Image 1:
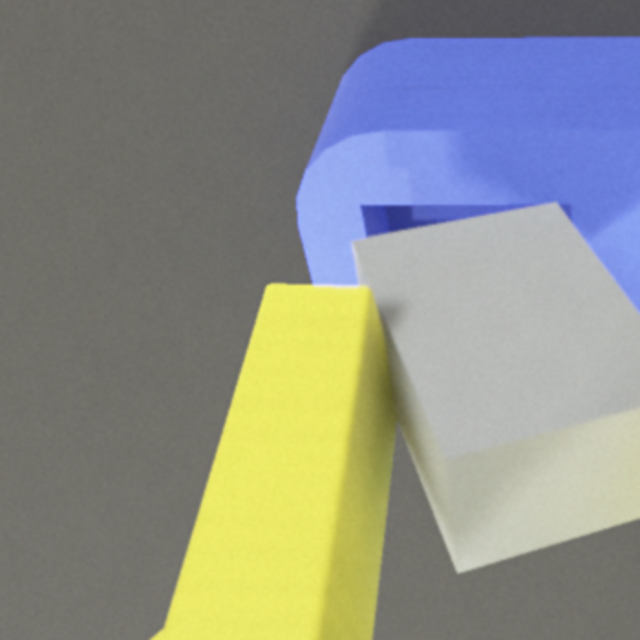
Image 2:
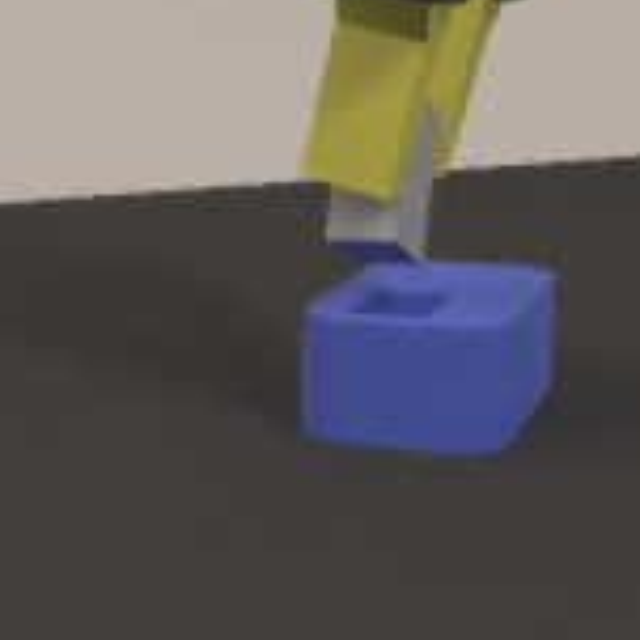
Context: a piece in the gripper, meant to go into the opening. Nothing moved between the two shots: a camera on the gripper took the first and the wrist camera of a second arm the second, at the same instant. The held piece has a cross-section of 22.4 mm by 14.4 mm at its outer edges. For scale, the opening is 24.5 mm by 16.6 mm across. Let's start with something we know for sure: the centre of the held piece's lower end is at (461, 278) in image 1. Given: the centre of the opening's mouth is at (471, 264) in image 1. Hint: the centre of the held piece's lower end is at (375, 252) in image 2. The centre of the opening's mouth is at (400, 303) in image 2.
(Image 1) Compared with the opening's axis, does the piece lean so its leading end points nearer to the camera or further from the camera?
Further
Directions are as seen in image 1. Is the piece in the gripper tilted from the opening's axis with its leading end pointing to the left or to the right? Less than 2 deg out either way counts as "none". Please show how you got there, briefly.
Leading end at (461, 278)
30 mm back along its center line: (561, 458)
If it were straight, that would be at (433, 479)
The difference has a component of 124.1 px to the right
At about 11.33 px/mm, that's 124.1 / 11.33 = 11.0 mm
Its rear end leans asin(11.0 / 30) = 22° that way, so its leading end points to the left
Answer: Left
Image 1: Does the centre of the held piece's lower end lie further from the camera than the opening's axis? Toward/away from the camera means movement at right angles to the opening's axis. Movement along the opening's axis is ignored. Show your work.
Image 1: leading end at (461, 278), opening at (471, 264)
Image 2: leading end at (375, 252), opening at (400, 303)
Let g be the gap along the axis, d the offset away from image 1's camera, and s the offset to the right in image 1
s ≈ -1.0 mm
In image 1 it looks 1.6 mm out along the axis: 0.57 g + 0.82 d + 0.01 s = 1.6
In image 2 it looks 10.6 mm out along the axis: 0.98 g - 0.08 d + 0.18 s = 10.6
Solving: g = 10.6 mm, d = -5.4 mm
Answer: No
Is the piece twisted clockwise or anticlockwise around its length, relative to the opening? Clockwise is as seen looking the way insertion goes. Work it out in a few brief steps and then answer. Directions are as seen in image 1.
Across its leading end, its midline runs from (360, 298) to (555, 258)
Matched to the opening, that would run from (361, 301) to (555, 255)
So it's rolled about 2° clockwise
Answer: Clockwise
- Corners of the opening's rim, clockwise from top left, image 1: (360, 205), (571, 203), (572, 317), (382, 318)
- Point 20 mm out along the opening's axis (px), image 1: (458, 371)
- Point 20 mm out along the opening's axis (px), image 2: (402, 207)
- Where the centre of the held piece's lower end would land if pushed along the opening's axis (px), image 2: (374, 301)
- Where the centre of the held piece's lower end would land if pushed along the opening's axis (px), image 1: (468, 225)
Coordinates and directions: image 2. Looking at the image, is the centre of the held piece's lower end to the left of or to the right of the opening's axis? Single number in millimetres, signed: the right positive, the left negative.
-5.2
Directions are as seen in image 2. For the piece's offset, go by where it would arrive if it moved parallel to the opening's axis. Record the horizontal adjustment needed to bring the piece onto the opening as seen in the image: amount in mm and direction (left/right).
5.2 mm right
